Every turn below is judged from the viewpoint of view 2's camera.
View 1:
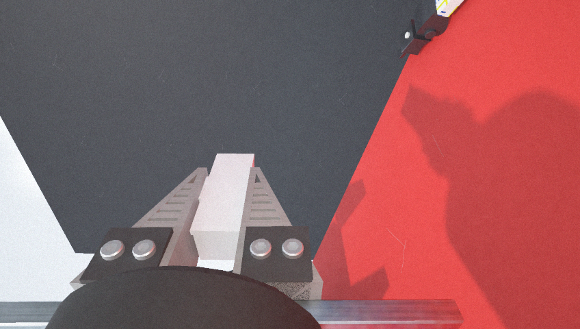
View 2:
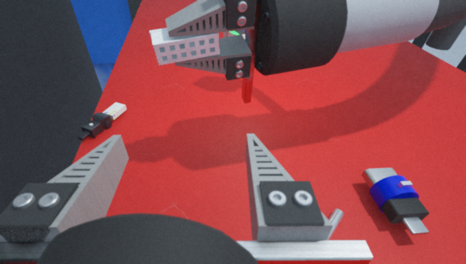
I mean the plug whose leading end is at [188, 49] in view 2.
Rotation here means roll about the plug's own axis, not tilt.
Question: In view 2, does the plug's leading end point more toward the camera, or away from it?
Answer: toward
